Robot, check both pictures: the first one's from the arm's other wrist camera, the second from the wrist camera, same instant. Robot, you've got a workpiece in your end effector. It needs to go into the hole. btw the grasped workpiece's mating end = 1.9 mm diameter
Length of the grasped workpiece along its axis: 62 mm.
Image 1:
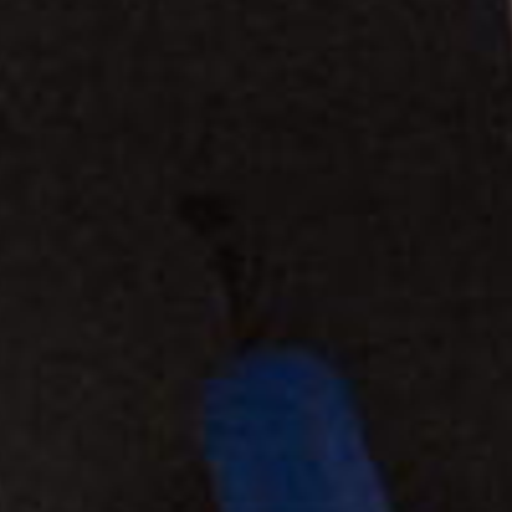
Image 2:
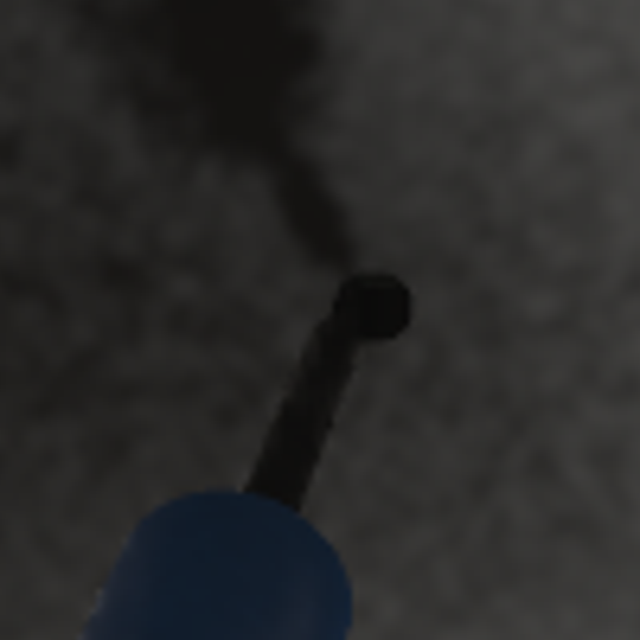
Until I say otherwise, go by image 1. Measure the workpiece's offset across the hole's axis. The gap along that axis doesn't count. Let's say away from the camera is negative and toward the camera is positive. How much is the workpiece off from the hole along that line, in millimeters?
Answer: -0.7 mm
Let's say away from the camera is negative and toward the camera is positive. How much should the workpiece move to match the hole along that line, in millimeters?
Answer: +0.7 mm
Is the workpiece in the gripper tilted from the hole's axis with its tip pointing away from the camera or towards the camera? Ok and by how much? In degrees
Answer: 0°
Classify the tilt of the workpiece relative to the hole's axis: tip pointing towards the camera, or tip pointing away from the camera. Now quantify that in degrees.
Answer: 0°
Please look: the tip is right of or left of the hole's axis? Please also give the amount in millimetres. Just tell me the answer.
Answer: 0.8 mm right
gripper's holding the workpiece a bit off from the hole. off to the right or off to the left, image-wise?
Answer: to the right
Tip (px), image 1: (219, 231)
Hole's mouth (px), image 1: (204, 207)
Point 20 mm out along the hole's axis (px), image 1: (203, 392)
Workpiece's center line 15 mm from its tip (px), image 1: (259, 366)
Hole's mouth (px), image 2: (373, 307)
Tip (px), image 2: (349, 306)
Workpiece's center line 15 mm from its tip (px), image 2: (267, 512)
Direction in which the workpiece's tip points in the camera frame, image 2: [0.14, -0.37, 0.92]
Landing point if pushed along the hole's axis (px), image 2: (351, 289)
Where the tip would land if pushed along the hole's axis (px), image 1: (219, 219)
